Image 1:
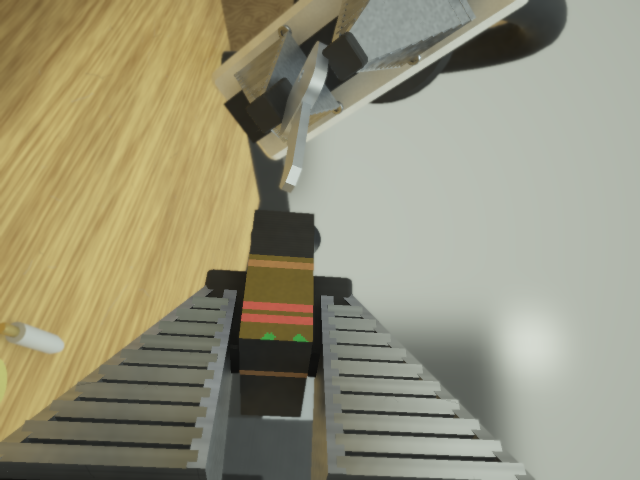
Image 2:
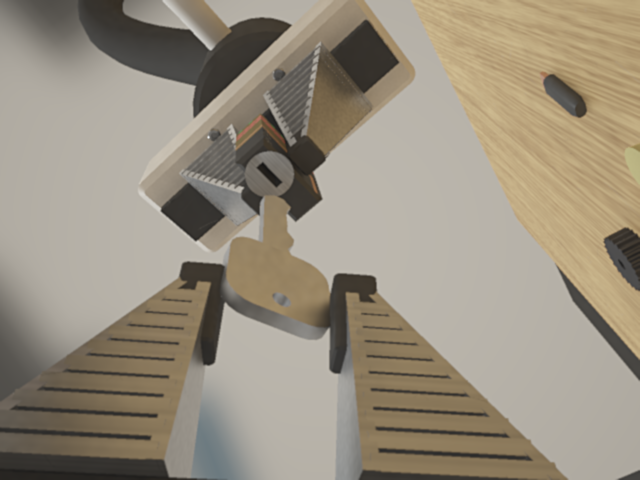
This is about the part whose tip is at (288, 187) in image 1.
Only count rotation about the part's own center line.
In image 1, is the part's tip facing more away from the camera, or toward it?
Toward

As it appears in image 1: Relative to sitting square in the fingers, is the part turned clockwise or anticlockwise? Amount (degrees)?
23 degrees anticlockwise

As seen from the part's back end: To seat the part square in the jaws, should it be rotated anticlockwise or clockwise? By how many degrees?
23 degrees anticlockwise

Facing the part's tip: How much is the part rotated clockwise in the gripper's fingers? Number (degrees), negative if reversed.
-23

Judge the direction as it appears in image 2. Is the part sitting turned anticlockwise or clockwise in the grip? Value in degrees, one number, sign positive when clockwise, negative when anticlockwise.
+23
